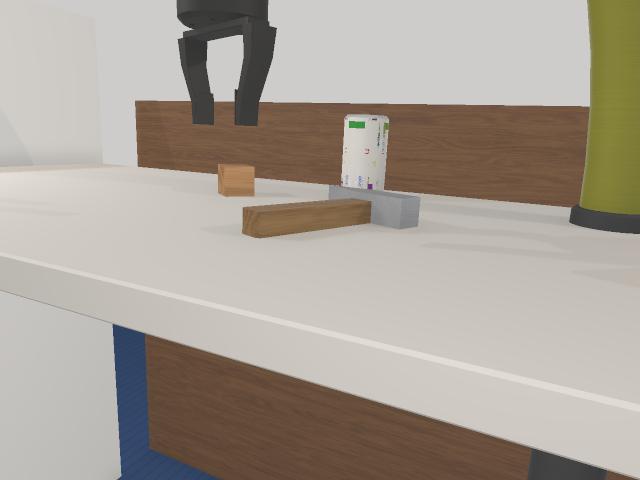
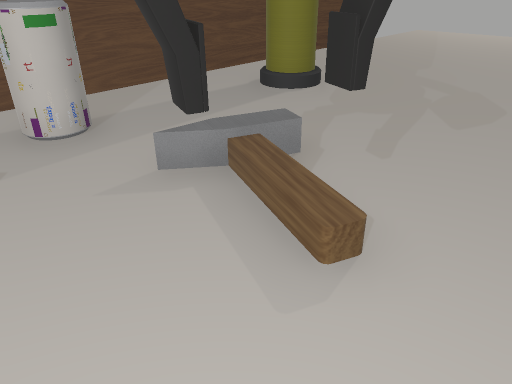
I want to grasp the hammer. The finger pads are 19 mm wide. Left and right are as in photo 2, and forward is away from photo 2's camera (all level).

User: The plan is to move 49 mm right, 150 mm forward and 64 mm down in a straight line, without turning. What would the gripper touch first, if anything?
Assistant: Nothing
